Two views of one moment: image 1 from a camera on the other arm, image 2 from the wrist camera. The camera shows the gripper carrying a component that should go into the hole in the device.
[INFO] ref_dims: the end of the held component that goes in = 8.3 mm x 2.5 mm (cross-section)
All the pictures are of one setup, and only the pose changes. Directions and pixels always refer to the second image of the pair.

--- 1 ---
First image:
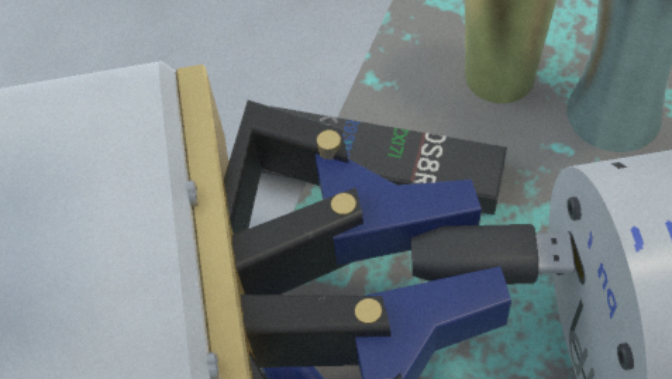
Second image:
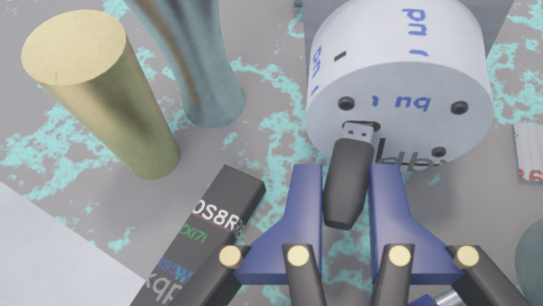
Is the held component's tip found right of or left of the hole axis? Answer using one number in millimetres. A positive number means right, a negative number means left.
-1
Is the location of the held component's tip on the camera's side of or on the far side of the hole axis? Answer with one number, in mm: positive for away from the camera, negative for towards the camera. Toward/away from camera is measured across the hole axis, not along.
-1
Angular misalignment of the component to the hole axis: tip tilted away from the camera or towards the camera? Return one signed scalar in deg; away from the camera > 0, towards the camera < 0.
0
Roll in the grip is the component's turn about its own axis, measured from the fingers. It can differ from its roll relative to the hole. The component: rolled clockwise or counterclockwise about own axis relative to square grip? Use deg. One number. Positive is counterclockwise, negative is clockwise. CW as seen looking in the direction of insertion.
0

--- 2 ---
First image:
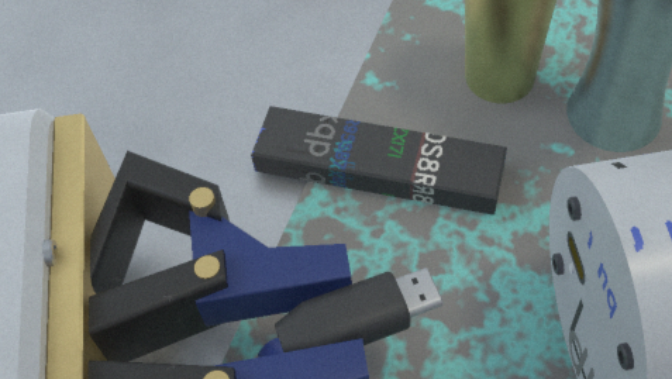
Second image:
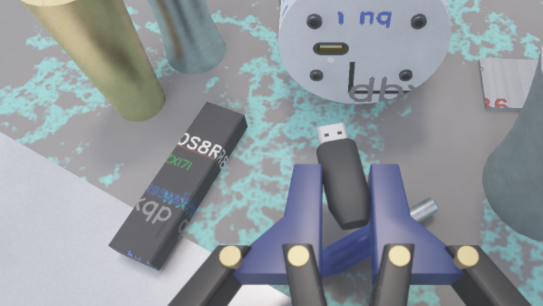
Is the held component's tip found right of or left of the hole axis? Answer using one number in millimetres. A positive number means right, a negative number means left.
0
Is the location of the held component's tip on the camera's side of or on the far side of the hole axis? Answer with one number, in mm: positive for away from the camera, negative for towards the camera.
+2
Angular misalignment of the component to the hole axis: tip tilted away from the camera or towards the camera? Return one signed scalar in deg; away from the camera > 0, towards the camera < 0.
0
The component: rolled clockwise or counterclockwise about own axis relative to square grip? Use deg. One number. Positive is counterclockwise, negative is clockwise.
0

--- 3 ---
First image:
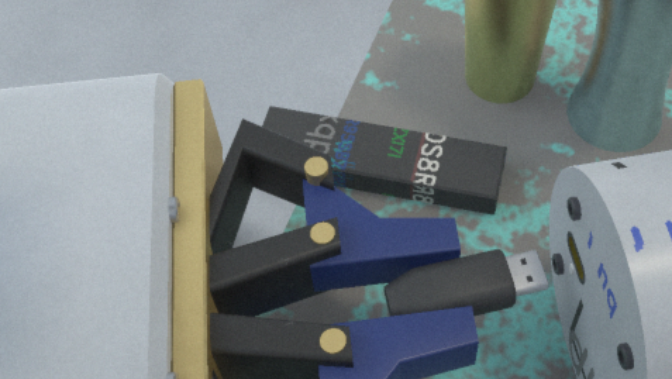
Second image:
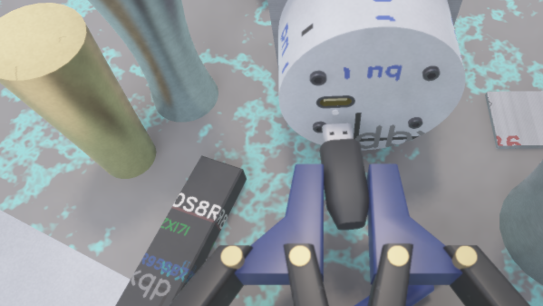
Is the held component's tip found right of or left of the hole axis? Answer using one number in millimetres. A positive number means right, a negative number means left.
0
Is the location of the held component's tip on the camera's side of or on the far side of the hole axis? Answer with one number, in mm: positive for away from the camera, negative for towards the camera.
+2
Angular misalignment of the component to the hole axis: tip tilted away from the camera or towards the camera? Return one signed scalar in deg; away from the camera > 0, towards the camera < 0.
0
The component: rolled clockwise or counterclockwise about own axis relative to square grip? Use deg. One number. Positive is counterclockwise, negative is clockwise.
-3

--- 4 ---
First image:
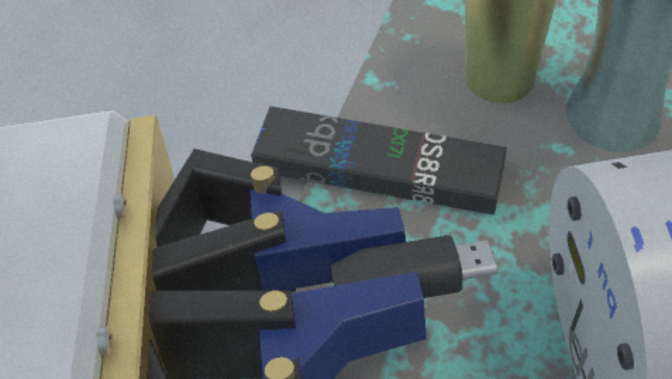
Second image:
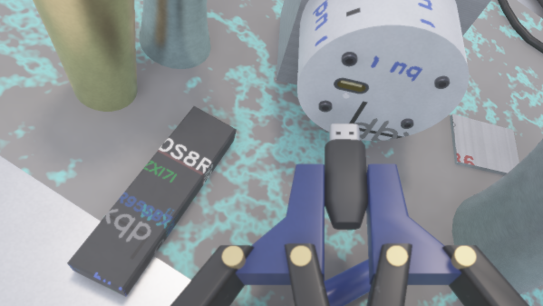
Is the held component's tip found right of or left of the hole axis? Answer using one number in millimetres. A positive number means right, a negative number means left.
-2
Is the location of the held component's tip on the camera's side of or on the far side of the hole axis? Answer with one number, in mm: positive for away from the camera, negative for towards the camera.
-2
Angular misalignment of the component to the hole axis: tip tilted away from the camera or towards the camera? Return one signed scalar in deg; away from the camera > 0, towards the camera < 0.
0
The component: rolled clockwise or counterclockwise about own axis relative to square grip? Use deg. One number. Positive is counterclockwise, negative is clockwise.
-2

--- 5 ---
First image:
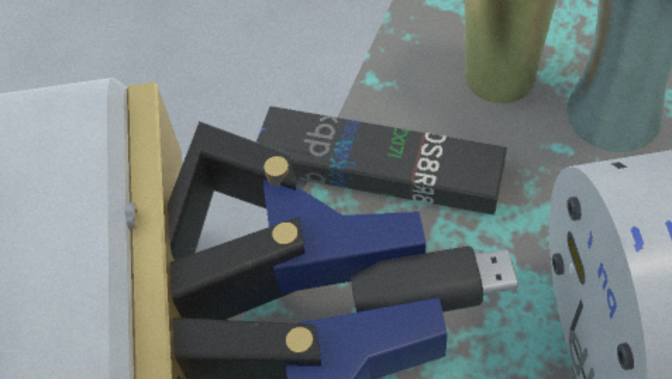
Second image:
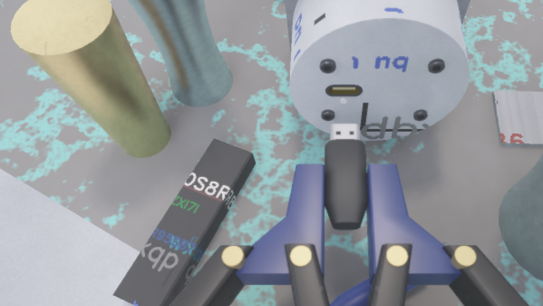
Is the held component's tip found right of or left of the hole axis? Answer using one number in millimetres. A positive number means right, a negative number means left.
0
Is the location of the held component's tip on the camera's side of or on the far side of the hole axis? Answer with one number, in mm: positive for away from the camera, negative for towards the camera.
0
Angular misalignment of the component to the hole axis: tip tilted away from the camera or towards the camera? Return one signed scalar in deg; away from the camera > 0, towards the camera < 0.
0
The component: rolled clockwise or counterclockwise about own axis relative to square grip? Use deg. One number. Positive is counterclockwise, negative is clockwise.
0
